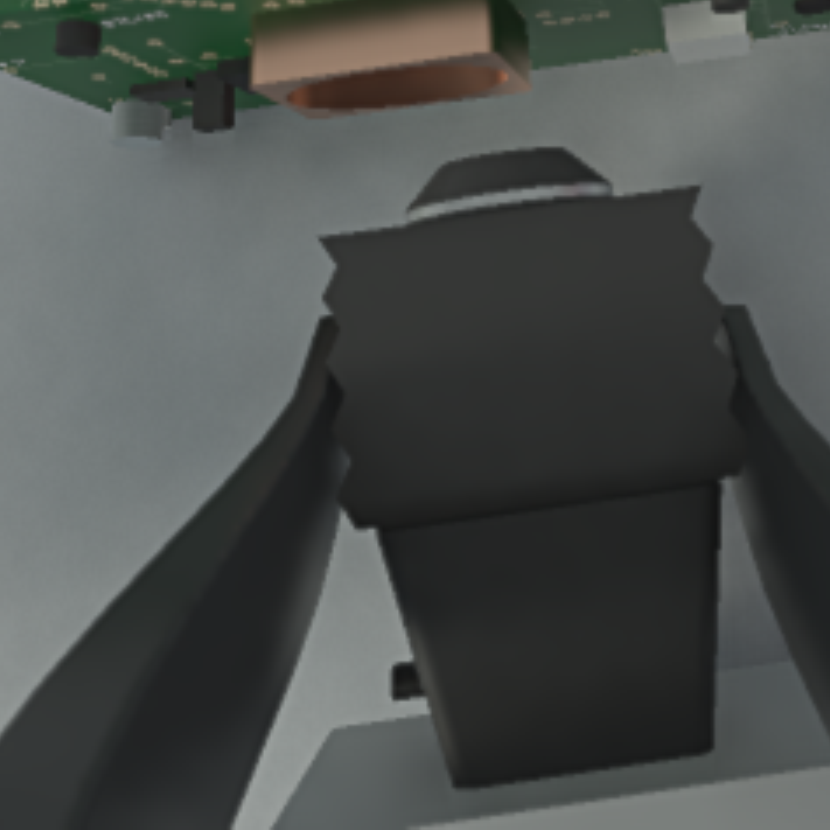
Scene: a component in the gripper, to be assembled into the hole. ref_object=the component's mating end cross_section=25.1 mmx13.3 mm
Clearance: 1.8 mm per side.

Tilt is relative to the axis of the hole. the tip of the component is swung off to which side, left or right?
left
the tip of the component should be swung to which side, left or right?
right
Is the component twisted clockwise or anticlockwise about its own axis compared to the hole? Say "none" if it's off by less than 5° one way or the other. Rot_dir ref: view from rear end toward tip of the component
clockwise
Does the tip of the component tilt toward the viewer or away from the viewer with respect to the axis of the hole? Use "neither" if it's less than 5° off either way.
neither
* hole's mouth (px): [395, 88]
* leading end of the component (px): [503, 158]
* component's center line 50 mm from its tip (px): [563, 618]
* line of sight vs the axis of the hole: 74.2°
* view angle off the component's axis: 78.4°
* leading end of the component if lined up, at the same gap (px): [397, 165]
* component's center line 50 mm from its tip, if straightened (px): [532, 622]
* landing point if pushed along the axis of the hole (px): [498, 82]
